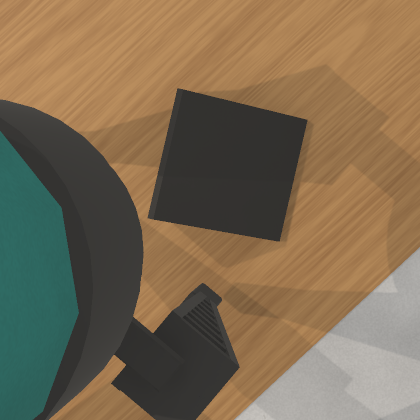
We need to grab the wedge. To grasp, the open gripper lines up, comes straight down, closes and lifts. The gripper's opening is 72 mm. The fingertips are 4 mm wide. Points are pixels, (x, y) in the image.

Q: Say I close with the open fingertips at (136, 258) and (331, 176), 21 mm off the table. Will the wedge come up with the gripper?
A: No
